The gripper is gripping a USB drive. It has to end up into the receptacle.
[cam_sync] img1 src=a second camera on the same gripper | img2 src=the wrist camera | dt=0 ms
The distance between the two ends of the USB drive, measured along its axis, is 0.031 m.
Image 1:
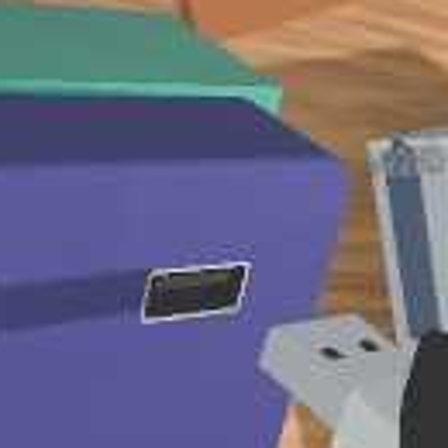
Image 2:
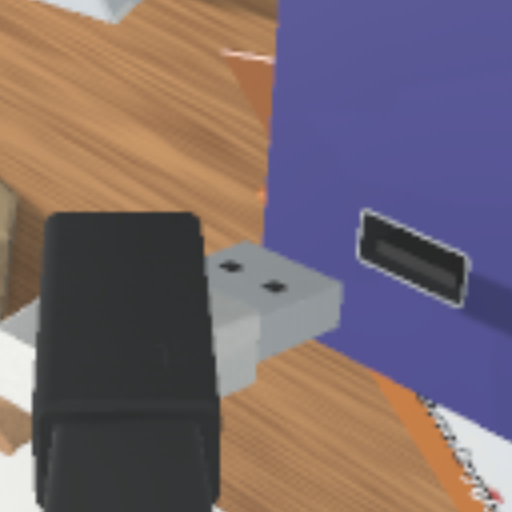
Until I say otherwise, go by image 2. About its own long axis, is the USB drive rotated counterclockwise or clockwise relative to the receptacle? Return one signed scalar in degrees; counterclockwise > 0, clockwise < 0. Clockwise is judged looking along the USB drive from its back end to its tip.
2

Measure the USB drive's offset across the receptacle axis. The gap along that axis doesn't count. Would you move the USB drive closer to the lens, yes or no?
Yes

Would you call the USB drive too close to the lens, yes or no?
No

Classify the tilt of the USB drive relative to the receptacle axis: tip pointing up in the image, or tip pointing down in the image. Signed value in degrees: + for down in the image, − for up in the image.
2

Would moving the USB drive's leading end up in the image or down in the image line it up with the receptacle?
down
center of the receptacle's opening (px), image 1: [195, 291]
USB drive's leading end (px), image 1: [306, 337]
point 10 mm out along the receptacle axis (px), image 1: [261, 340]
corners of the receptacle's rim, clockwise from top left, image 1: [151, 274], [247, 264], [236, 307], [142, 319]
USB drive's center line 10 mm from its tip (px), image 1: [372, 392]
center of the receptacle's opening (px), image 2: [411, 257]
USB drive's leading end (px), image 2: [292, 282]
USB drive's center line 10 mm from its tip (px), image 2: [218, 313]
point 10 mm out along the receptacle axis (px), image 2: [342, 291]
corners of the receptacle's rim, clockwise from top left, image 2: [364, 210], [467, 258], [460, 306], [359, 257]
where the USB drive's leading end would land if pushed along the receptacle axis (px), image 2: [372, 244]
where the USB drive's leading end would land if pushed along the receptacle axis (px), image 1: [232, 282]
